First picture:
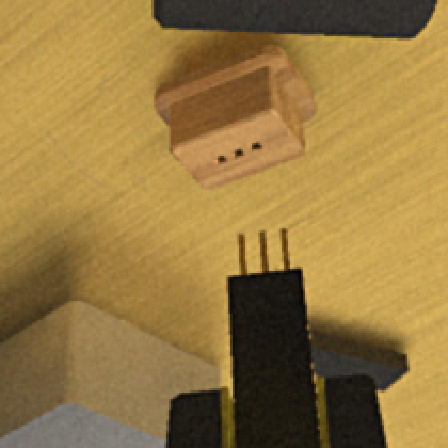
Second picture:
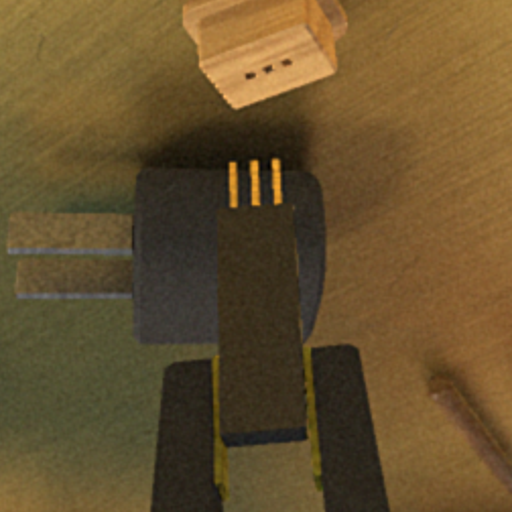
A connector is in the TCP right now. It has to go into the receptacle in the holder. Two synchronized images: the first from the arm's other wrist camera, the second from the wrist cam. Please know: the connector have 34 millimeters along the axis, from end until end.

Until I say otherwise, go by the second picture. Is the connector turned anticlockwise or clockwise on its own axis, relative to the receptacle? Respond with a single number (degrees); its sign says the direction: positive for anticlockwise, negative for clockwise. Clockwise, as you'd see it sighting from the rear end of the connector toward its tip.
-20.6

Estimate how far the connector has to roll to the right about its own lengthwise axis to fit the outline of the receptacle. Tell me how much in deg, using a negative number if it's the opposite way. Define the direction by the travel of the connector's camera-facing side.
-20.6

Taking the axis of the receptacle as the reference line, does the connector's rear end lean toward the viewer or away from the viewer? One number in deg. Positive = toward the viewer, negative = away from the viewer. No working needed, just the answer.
-2.6

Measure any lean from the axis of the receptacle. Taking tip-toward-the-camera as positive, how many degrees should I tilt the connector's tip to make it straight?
-2.6 degrees

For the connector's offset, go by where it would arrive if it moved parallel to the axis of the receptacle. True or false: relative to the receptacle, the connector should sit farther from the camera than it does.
False

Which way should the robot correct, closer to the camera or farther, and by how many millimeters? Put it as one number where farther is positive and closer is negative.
-1 mm

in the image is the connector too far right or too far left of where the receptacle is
too far left

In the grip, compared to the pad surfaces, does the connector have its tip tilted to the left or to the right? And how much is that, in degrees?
Right, 1.3°
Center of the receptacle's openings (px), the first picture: [238, 153]
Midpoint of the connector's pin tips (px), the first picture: [262, 233]
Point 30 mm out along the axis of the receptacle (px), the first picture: [247, 355]
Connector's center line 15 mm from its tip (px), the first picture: [270, 336]
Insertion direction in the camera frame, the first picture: [-0.09, -0.78, 0.61]
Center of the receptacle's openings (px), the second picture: [268, 69]
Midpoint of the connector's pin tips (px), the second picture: [254, 162]
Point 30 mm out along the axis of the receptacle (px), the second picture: [282, 272]
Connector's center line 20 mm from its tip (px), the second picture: [260, 314]
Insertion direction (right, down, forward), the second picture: [-0.08, -0.80, 0.59]
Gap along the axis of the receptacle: 14 mm
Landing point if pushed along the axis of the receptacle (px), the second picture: [249, 76]
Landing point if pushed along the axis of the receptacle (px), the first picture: [257, 146]

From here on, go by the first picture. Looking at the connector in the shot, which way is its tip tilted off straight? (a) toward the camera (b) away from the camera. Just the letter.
b

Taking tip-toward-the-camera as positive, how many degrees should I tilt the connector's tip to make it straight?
2.6 degrees
